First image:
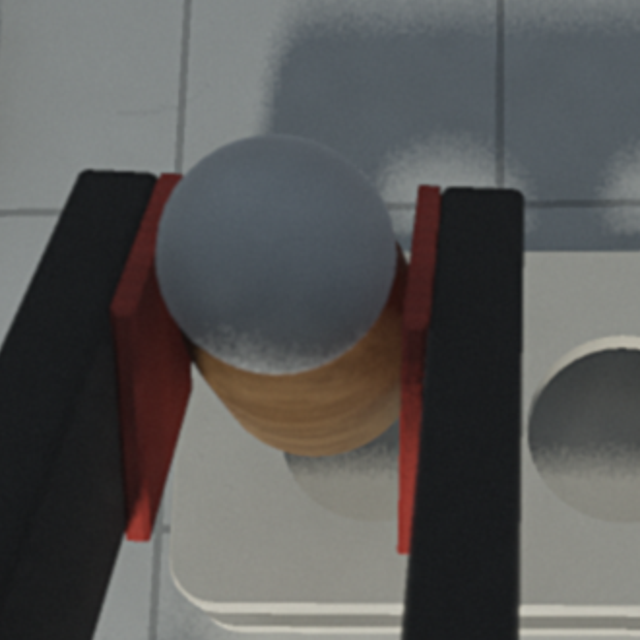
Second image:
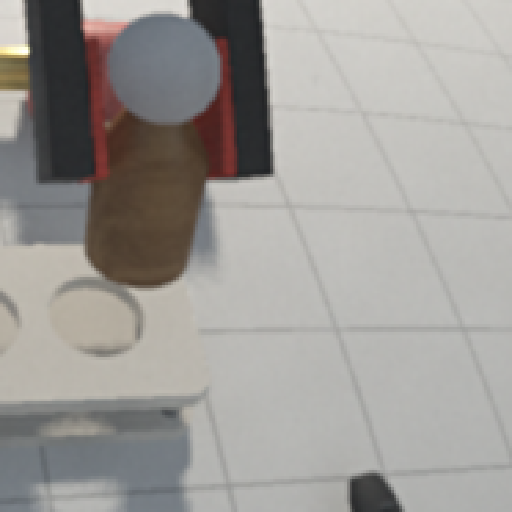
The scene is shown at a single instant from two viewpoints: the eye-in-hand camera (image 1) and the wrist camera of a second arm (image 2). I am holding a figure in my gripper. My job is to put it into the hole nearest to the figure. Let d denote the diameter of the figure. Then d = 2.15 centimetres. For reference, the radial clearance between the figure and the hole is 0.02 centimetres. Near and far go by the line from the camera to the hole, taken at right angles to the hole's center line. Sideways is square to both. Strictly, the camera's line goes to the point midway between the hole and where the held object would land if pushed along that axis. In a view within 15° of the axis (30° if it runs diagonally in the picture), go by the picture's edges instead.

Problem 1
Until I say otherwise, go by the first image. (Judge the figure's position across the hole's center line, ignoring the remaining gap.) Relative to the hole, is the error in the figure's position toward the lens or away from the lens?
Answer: Away from the lens
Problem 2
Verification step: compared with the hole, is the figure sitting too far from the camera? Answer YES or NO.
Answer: YES
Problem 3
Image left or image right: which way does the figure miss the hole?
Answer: Image left
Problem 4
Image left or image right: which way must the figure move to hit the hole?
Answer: Image right
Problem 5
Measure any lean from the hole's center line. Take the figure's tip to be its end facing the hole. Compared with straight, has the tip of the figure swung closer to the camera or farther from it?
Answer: farther
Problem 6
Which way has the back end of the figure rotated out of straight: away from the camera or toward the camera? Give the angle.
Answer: Toward the camera, 7°
